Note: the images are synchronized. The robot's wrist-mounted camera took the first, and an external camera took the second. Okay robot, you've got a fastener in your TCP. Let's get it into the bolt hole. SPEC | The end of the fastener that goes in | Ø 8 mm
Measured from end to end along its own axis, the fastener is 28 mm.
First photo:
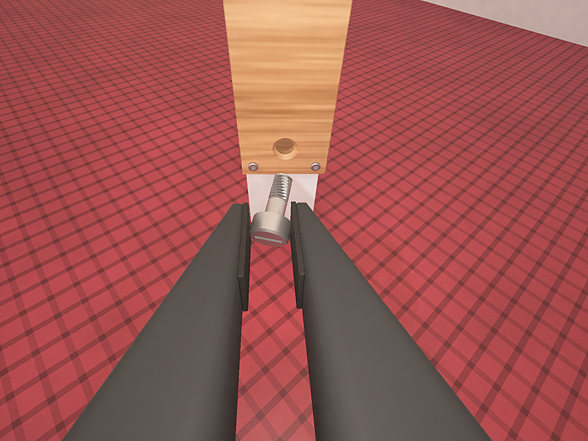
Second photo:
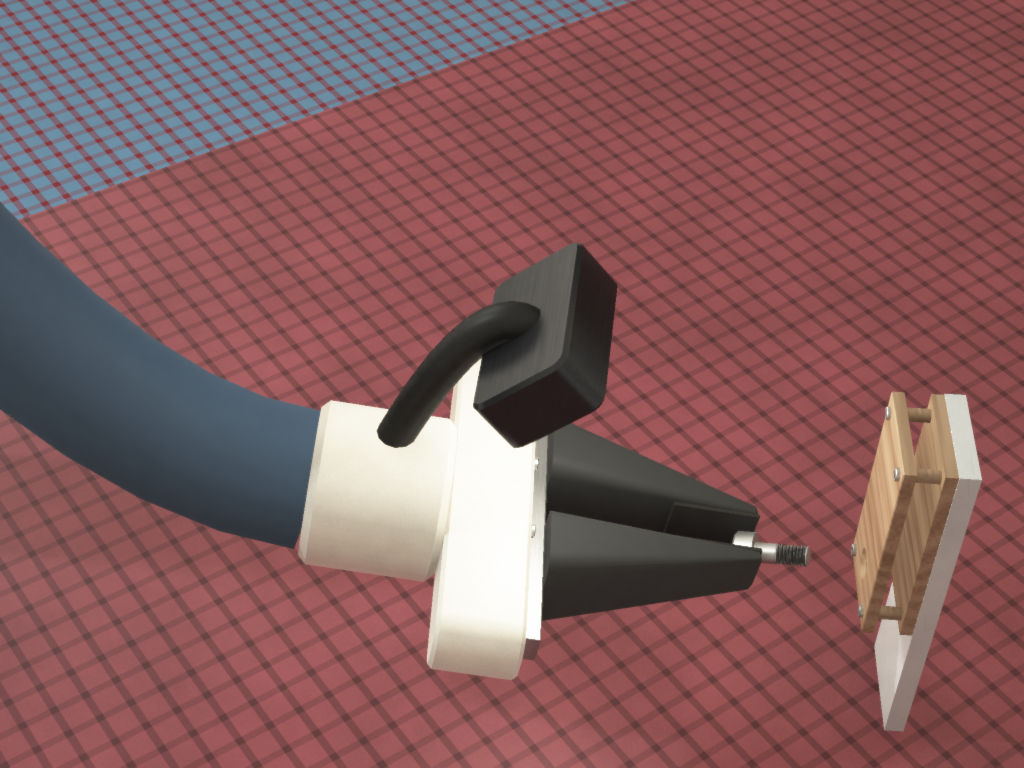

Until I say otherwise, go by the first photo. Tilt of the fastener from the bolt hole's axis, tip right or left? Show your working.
Tip at (283, 178)
20 mm back along its center line: (272, 220)
If it were straight, that would be at (285, 214)
The difference has a component of 13.3 px left
At about 2.65 px/mm, that's 13.3 / 2.65 = 5.0 mm
Its tail end leans asin(5.0 / 20) = 14° that way, so its tip points right
=> right

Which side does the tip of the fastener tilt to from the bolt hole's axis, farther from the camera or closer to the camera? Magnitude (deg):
closer, 14°

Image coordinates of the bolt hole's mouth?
(285, 149)

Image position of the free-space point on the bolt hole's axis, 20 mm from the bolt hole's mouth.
(287, 178)

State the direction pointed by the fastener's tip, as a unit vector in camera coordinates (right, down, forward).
[0.19, -0.88, 0.44]

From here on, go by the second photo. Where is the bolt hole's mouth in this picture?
(863, 563)

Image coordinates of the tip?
(808, 556)

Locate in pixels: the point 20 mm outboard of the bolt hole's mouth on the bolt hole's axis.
(809, 560)

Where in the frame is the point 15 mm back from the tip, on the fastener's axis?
(768, 553)

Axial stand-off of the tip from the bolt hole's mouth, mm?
20.4 mm

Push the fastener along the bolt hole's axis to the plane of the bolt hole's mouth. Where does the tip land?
(863, 559)

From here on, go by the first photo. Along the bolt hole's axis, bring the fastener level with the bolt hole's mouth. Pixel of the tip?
(281, 148)
